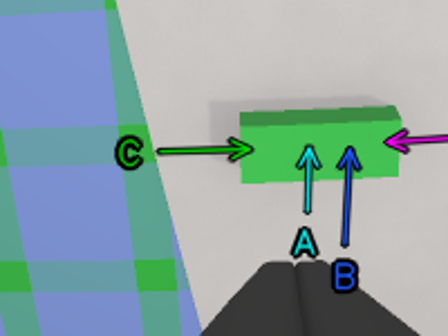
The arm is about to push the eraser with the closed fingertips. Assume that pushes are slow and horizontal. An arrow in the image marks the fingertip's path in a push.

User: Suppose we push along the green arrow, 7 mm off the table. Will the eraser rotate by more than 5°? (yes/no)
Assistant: no
